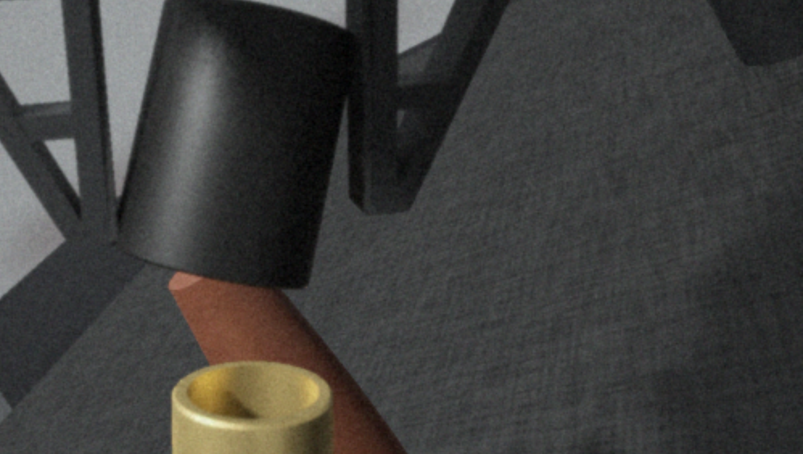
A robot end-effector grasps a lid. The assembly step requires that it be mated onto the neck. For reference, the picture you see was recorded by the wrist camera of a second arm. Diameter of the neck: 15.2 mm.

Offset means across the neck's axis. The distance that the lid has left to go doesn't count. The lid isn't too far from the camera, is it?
Yes, it is.
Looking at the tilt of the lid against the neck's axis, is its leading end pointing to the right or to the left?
left
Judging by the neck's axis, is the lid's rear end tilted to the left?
no
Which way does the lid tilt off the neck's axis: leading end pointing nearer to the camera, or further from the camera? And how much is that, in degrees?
7° nearer
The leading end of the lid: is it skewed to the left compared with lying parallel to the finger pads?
yes
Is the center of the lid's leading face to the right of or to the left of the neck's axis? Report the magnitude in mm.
4 mm left
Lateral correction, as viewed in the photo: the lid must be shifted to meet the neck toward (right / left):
Right
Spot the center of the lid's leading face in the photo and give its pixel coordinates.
(209, 264)
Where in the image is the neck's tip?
(252, 389)
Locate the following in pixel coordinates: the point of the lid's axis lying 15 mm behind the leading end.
(239, 122)
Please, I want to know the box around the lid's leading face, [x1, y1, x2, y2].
[110, 240, 308, 290]
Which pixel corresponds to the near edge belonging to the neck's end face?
(255, 426)
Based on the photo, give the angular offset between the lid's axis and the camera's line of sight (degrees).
83
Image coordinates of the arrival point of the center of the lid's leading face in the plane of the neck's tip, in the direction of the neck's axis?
(210, 359)
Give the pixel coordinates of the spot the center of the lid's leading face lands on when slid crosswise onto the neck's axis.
(251, 284)
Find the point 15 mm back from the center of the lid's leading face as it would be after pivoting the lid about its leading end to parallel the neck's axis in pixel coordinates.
(207, 119)
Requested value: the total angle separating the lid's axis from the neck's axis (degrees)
14
